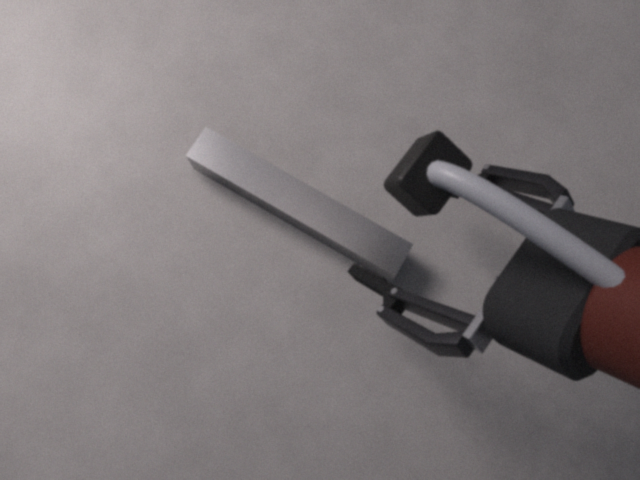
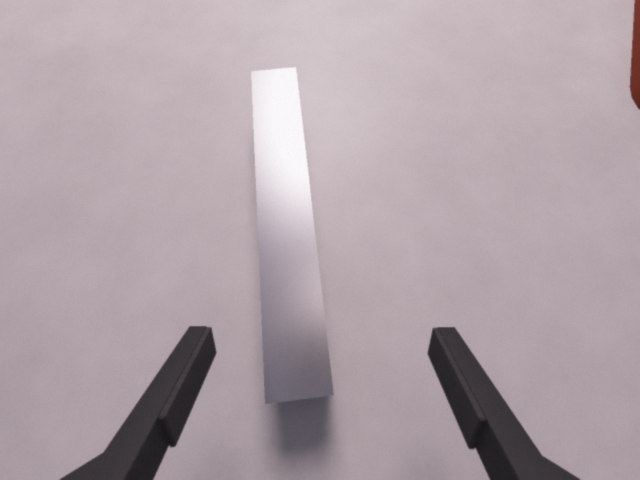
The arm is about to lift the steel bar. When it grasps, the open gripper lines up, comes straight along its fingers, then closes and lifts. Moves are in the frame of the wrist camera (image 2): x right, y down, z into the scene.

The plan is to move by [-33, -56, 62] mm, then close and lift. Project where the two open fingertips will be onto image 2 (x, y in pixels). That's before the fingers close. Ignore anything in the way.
[199, 210] and [334, 210]

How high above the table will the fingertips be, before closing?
17 mm

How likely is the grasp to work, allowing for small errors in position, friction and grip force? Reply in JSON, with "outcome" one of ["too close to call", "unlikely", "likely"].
{"outcome": "likely"}
